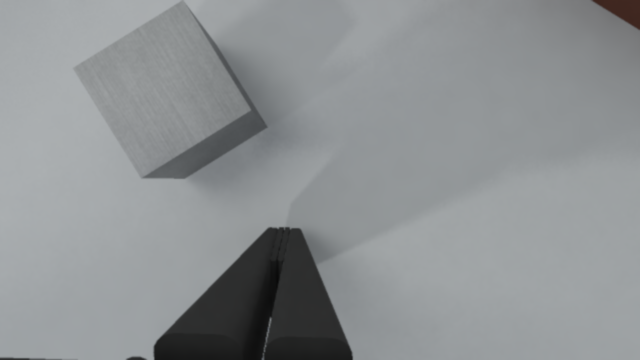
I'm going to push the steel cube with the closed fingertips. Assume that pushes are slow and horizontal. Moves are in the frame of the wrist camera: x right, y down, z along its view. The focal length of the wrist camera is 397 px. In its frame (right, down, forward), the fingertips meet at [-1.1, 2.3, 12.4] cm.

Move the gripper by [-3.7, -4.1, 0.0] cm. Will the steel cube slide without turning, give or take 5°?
No

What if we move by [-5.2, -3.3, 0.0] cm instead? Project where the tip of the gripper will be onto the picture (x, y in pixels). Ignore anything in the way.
[119, 145]

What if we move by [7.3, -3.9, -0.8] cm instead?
[531, 123]
